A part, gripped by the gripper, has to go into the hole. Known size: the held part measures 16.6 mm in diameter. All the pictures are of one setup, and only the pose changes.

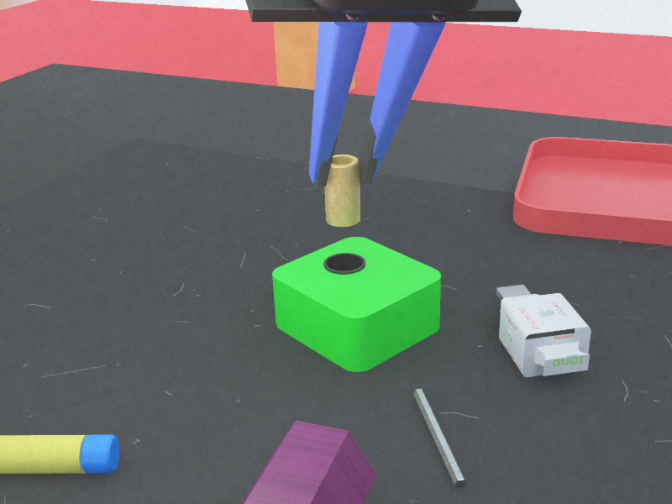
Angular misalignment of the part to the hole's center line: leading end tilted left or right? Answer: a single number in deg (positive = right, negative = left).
+0.1
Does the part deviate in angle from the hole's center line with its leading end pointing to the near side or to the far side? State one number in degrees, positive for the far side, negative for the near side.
0.0
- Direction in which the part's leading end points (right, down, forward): [0.04, 0.89, 0.46]

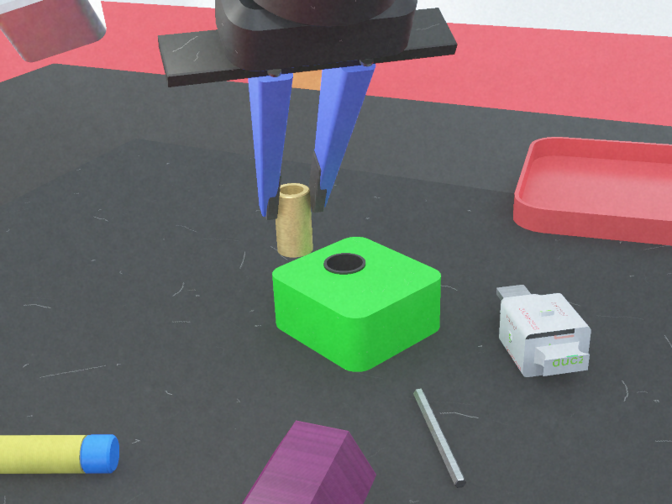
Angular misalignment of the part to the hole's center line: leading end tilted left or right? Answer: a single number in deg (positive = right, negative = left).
0.0
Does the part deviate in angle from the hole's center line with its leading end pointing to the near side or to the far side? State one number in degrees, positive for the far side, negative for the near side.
0.0
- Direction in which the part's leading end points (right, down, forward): [0.04, 0.89, 0.45]

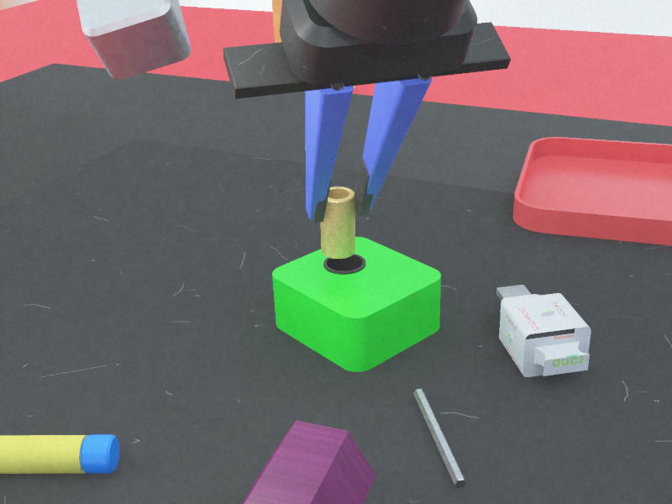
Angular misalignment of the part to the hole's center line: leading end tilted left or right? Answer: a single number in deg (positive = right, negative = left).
-1.3
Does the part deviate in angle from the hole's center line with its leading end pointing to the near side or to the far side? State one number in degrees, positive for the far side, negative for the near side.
+2.5
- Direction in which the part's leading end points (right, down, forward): [0.01, 0.87, 0.49]

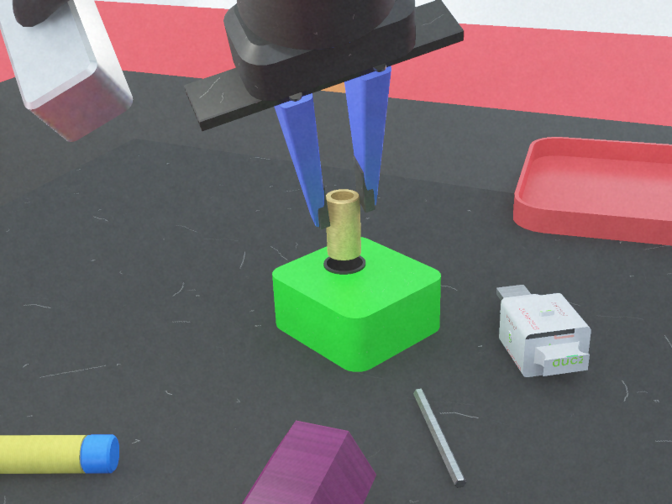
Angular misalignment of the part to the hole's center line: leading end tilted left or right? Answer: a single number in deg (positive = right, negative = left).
0.0
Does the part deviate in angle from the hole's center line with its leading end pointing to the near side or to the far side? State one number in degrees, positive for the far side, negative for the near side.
0.0
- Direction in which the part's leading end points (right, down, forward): [0.04, 0.89, 0.45]

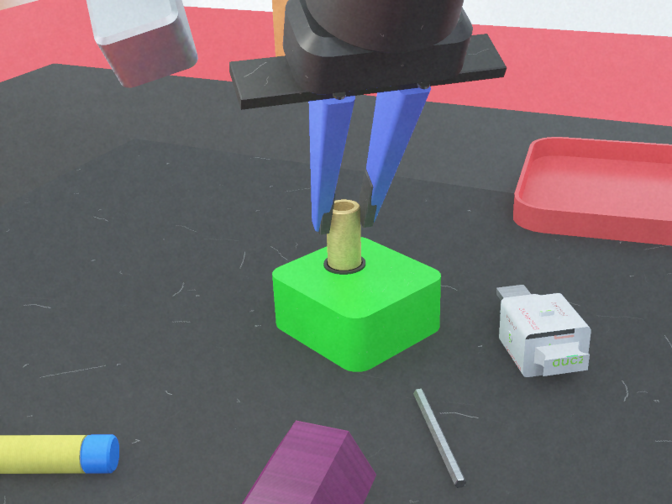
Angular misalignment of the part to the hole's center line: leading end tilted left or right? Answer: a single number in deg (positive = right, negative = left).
0.0
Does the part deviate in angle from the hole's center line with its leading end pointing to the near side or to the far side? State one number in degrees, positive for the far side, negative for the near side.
0.0
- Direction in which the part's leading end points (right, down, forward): [0.04, 0.89, 0.45]
